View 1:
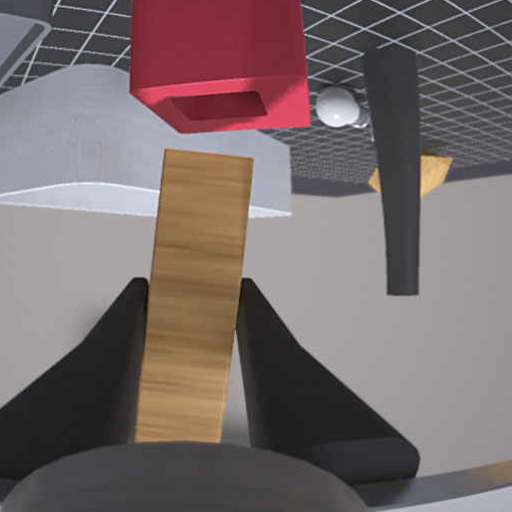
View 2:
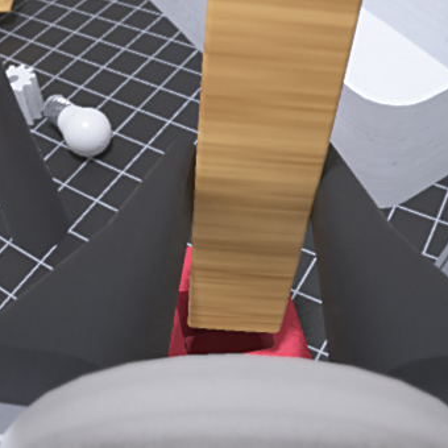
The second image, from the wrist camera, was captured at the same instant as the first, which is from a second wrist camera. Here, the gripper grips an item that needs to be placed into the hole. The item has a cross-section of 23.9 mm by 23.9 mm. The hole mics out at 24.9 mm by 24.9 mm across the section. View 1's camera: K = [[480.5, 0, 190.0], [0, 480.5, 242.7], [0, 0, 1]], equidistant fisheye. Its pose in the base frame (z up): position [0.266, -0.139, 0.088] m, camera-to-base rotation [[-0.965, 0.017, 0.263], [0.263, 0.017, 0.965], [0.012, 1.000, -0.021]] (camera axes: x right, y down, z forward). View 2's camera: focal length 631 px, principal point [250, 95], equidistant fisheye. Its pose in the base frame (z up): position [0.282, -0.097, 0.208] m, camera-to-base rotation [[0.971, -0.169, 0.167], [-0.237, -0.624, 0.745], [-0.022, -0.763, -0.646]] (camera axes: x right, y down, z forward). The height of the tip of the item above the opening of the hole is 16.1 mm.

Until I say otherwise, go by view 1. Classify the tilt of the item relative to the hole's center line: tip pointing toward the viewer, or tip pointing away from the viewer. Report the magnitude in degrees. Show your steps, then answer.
Tip at [208, 160]
50 mm back along its center line: [189, 333]
If it were straight, that would be at [210, 335]
The difference has a component of 0.8 px away from the viewer
At about 0.6 px/mm, that's 0.8 / 0.6 = 1.3 mm
Its back end leans asin(1.3 / 50) = 1° that way, so its tip points toward the viewer
Final answer: 1° toward
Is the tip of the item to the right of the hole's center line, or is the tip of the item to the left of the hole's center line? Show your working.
Tip at [208, 160], hole at [221, 107]
Gap along the axis ≈ 16.1 mm
Pushed straight in, it lands at [207, 106]
Its miss has a component of 14.1 px to the left
Scale that way ≈ 3.42 px/mm
Offset = 14.1 / 3.42 = 4.1 mm
Final answer: left
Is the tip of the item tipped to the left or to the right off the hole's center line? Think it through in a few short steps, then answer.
Tip at [208, 160]
50 mm back along its center line: [189, 333]
If it were straight, that would be at [210, 335]
The difference has a component of 21.3 px to the left
At about 3.49 px/mm, that's 21.3 / 3.49 = 6.1 mm
Its back end leans asin(6.1 / 50) = 7° that way, so its tip points to the right
Final answer: right
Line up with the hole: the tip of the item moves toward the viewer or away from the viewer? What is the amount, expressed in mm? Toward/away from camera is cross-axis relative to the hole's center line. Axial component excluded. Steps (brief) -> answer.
View 1: tip at [208, 160], hole at [221, 107]
View 2: tip at [235, 292], hole at [223, 319]
Let g be the gap along the axis, d the offset away from view 1's camera, and s the offset to the right in view 1
s ≈ -4.1 mm
In view 1 it looks 15.1 mm out along the axis: 0.95 g + 0.3 d = 15.1
In view 2 it looks 7.0 mm out along the axis: 0.49 g + 0.87 d + 0.08 s = 7.0
Solving: g = 16.1 mm, d = -0.6 mm
Final answer: 0.6 mm away
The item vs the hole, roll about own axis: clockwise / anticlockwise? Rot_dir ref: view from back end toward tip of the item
clockwise
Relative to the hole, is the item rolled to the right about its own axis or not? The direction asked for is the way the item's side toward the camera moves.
yes
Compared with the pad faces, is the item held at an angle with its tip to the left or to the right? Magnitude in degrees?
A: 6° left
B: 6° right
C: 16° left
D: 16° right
B
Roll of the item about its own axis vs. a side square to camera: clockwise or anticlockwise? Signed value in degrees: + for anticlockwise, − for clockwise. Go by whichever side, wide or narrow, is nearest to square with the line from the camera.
0
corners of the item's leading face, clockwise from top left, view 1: [164, 148], [254, 158], [245, 170], [169, 162]
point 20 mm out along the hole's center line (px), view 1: [223, 173]
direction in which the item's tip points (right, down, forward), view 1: [0.11, -0.99, -0.01]
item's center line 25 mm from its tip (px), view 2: [243, 235]
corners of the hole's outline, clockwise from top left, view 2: [173, 292], [254, 276], [276, 346], [188, 365]
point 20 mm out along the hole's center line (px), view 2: [219, 282]
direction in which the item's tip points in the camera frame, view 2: [-0.10, 0.78, 0.62]
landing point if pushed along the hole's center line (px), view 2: [237, 321]
